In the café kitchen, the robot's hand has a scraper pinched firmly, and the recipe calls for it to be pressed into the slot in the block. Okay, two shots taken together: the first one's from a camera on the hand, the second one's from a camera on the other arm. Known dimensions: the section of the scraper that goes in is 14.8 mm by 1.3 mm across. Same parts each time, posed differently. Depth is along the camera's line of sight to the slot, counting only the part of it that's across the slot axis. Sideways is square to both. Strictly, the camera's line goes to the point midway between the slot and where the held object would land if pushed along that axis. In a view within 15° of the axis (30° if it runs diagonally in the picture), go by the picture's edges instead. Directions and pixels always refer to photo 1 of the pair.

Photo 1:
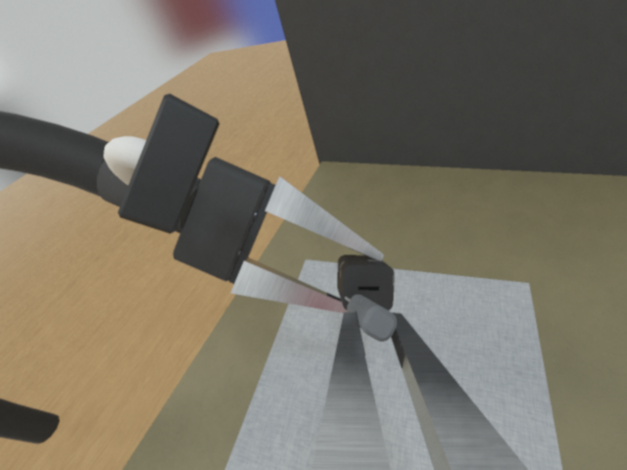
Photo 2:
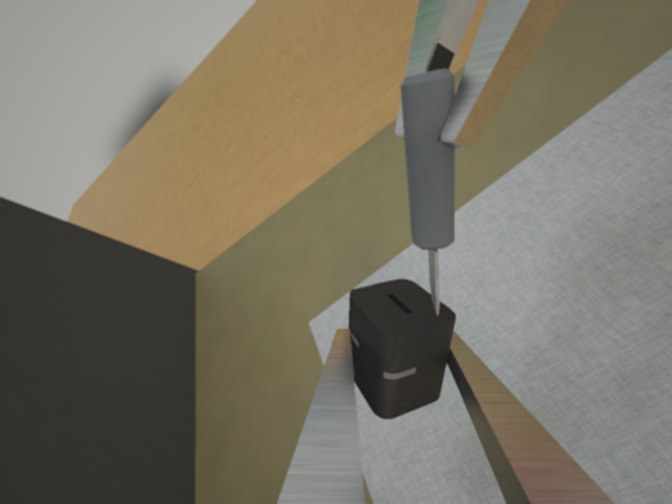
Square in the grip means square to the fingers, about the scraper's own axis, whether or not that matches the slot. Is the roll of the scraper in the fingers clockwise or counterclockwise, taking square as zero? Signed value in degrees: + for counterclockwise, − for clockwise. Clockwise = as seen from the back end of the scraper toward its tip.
-29
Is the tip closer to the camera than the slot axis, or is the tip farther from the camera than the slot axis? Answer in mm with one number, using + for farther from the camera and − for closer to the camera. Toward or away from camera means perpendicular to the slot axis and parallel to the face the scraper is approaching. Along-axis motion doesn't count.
1.1
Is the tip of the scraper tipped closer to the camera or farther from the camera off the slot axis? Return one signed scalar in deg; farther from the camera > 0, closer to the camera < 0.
11
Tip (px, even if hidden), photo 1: (352, 300)
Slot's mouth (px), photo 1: (368, 288)
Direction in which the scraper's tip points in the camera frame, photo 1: [-0.02, 0.10, 0.99]

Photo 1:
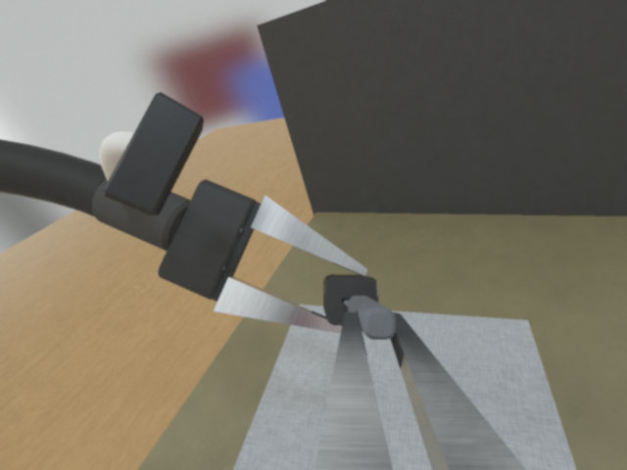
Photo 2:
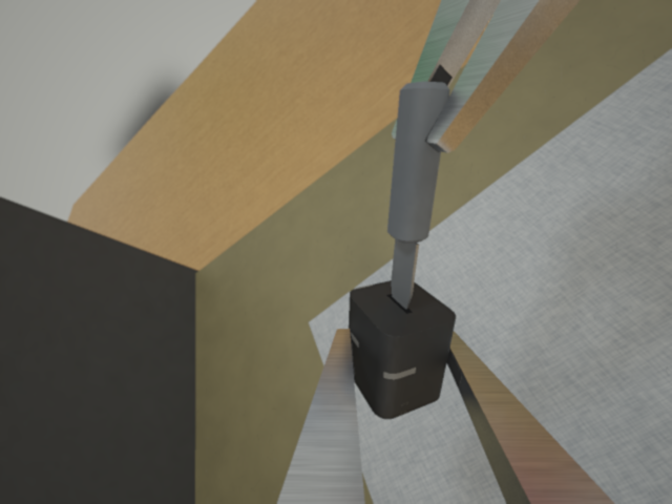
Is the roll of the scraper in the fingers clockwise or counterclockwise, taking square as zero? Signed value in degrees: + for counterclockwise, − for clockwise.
1
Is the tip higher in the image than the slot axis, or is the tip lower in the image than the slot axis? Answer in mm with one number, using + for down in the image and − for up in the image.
0.0
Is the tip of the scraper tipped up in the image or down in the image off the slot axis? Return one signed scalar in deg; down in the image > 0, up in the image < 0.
0
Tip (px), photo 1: (352, 300)
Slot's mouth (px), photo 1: (352, 300)
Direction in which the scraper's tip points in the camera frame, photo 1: [-0.01, 0.10, 1.00]

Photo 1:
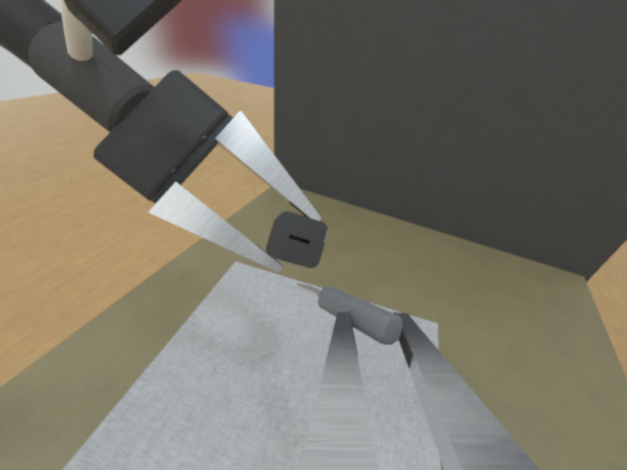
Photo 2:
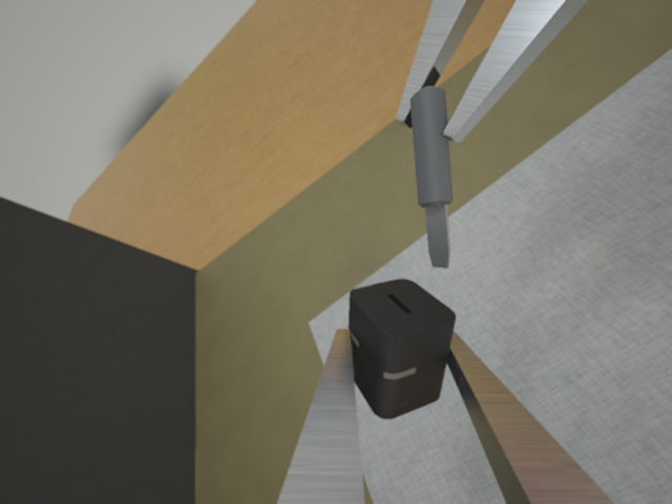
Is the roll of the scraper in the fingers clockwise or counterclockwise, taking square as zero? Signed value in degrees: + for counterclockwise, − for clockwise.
-17
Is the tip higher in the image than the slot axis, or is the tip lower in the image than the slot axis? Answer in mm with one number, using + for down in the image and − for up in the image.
33.4
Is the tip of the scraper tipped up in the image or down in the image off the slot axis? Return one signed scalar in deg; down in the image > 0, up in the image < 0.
-7
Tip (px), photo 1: (303, 284)
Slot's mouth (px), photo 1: (299, 239)
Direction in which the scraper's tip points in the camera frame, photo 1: [-0.52, -0.11, 0.85]

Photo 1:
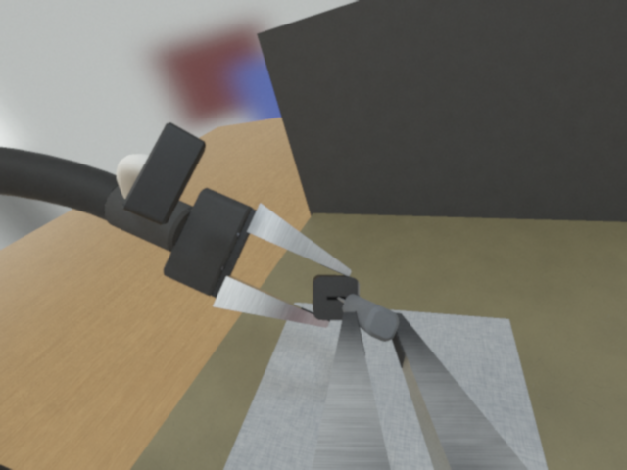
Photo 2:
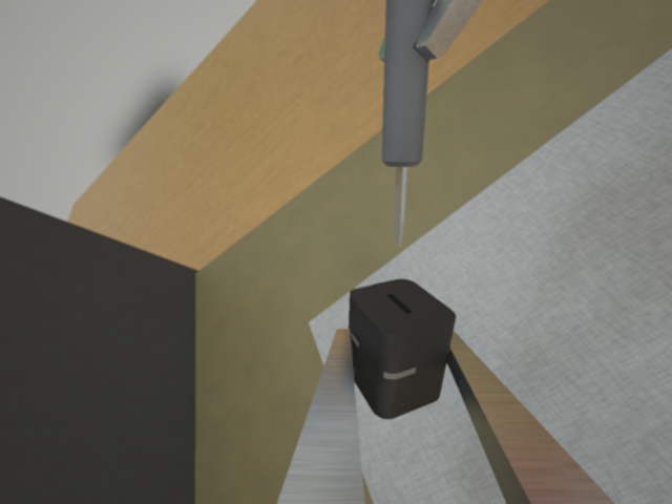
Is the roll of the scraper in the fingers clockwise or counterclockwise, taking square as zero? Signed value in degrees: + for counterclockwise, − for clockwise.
-23
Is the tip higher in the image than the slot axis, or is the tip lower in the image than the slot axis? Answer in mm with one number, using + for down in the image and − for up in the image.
-1.9
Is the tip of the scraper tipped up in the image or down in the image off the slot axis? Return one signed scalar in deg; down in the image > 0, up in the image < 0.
0
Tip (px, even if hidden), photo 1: (344, 300)
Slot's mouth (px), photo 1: (336, 298)
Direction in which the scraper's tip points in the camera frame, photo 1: [-0.10, 0.09, 0.99]
